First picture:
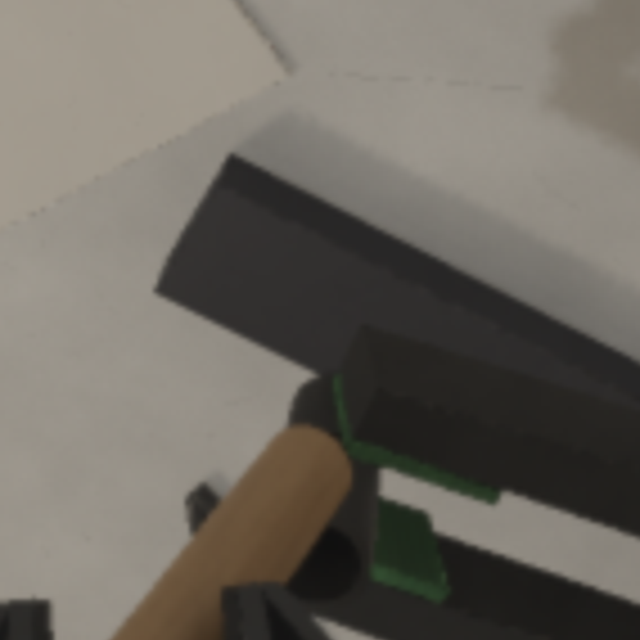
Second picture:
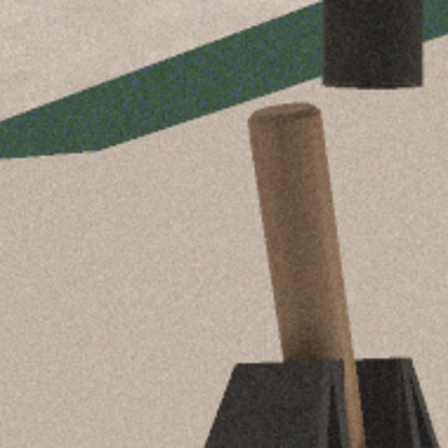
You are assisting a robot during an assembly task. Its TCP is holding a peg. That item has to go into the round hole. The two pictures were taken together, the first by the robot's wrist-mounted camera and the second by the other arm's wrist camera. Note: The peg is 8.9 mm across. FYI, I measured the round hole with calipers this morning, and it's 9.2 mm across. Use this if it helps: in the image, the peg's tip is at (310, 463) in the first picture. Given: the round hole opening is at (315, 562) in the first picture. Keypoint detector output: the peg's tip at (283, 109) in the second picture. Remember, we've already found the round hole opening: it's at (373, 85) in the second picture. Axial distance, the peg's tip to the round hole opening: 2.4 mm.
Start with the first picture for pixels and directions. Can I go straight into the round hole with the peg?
No. Swing the peg's back end 14.6° right and 2.2° toward the camera, pivoting on its tip. Move the peg 2.0 mm right and 12.4 mm away from the camera. Then slide it straight in.
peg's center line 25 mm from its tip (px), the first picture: (211, 599)
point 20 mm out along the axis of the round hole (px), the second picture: (372, 261)
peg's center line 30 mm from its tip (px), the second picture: (316, 338)
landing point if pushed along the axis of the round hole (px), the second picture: (283, 89)
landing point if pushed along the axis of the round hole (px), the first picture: (312, 451)
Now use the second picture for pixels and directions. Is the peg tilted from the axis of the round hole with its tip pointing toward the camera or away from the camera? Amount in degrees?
toward, 12.6°
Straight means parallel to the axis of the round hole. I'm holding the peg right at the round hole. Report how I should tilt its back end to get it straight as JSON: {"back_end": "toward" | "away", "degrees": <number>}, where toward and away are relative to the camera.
{"back_end": "toward", "degrees": 12.6}
